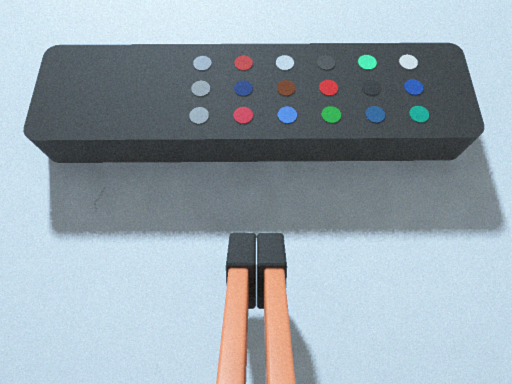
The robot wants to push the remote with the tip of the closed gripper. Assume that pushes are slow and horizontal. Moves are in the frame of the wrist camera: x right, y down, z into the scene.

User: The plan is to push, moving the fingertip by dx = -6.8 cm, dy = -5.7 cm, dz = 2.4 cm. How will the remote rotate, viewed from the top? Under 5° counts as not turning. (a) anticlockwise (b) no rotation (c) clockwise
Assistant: c
